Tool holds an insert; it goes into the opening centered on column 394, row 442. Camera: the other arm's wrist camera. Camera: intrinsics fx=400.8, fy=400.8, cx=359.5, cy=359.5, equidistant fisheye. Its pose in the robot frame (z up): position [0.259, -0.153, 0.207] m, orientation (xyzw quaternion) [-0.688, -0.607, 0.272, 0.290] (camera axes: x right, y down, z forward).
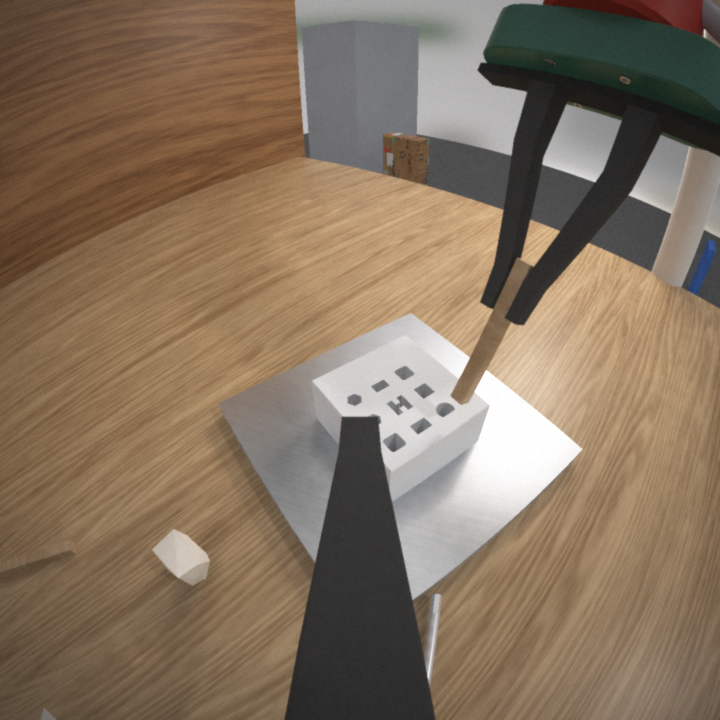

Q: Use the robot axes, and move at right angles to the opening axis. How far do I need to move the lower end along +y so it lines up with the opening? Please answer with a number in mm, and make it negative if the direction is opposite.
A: -34
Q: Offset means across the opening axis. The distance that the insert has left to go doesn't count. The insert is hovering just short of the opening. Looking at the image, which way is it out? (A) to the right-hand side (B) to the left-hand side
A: A
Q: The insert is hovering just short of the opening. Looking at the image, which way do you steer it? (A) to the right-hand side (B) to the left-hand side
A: B
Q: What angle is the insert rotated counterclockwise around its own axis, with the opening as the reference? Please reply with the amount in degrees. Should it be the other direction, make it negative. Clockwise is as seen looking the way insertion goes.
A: 2.0
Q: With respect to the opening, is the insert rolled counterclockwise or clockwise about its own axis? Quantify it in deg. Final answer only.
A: Counterclockwise, 2.0 degrees
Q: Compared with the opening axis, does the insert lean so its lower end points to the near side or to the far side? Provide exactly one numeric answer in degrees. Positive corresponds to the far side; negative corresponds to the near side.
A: -18.1
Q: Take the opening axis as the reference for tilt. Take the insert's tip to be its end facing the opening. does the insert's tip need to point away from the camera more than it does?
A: yes
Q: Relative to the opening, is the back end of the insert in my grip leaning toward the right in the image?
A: Yes
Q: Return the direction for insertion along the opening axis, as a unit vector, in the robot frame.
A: [0.00, 0.00, -1.00]
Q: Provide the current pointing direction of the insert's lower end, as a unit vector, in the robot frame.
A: [0.19, -0.35, -0.92]
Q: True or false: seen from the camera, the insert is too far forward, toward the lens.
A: False
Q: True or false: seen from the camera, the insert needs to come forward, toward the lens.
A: True
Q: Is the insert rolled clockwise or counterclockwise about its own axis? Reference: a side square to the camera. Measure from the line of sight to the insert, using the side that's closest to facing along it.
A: Clockwise
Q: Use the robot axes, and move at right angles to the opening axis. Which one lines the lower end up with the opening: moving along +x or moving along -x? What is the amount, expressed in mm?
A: +x, 10 mm
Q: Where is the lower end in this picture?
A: (459, 398)
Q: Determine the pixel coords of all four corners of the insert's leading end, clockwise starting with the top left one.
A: (449, 395), (458, 392), (469, 402), (461, 405)
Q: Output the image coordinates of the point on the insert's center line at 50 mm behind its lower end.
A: (505, 308)
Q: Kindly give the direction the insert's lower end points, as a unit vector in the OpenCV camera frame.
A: [-0.31, 0.83, 0.47]
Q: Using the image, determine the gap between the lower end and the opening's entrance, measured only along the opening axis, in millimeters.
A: 15 mm
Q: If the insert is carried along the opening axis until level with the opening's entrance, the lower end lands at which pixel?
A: (455, 418)
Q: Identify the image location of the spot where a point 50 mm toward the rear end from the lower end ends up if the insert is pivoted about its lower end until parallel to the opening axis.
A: (477, 316)
